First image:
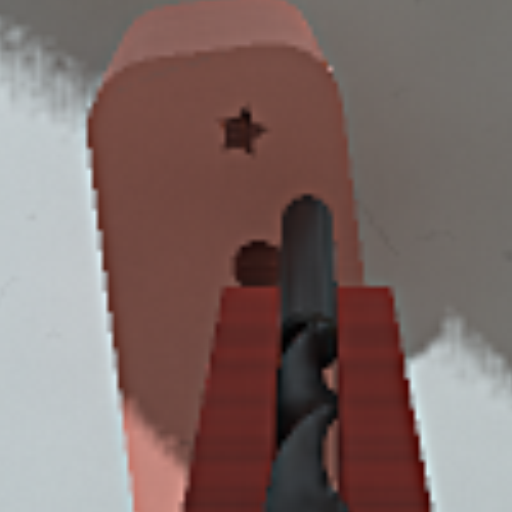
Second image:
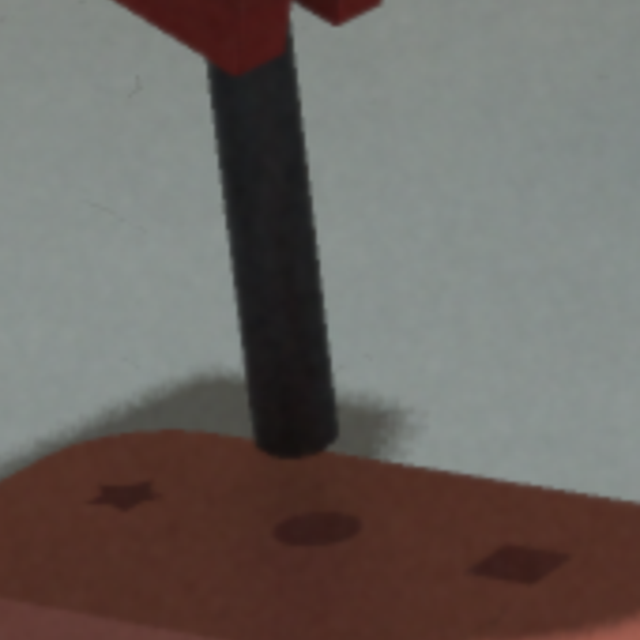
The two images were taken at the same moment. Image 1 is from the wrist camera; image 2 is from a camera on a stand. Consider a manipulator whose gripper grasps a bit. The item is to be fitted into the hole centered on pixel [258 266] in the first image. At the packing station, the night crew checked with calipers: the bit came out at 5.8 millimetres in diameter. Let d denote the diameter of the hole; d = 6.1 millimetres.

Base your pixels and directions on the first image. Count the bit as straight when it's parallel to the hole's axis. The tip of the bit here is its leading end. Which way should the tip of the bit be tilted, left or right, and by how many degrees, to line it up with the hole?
Left, 4 degrees
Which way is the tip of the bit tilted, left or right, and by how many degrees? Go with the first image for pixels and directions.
Right, 4 degrees
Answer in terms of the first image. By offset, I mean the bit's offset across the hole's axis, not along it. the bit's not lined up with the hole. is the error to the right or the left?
to the right
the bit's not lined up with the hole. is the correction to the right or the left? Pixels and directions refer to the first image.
to the left
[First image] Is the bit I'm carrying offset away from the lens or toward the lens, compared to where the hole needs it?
It's offset toward the lens.
